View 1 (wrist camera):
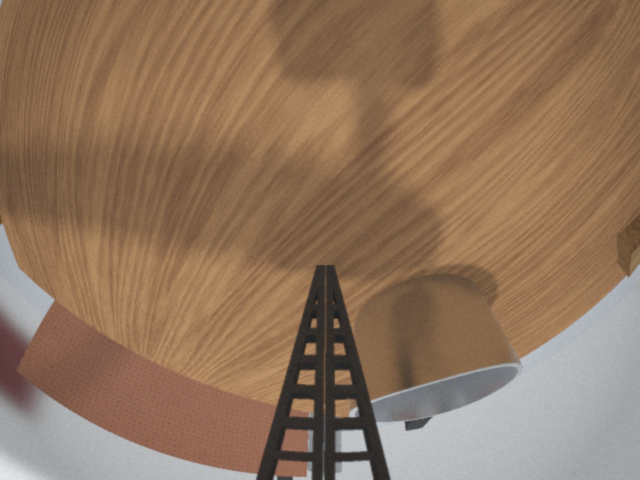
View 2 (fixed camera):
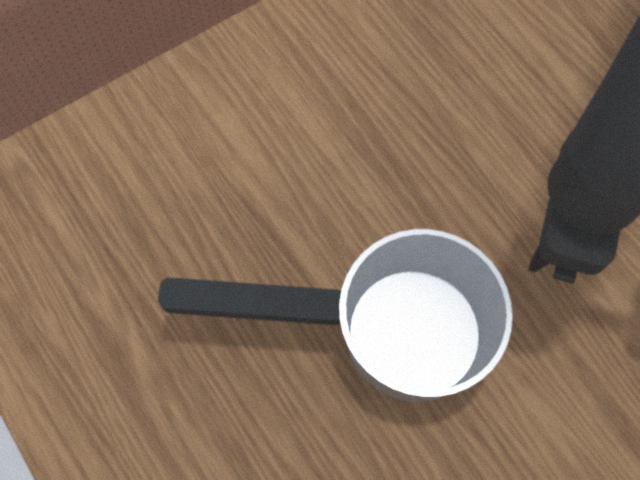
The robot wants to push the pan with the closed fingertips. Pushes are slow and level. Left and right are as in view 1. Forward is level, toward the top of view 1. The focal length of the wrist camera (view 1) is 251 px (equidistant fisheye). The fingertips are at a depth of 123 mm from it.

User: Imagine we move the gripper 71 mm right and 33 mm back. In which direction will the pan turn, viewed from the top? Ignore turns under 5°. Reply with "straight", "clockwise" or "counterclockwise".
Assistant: clockwise
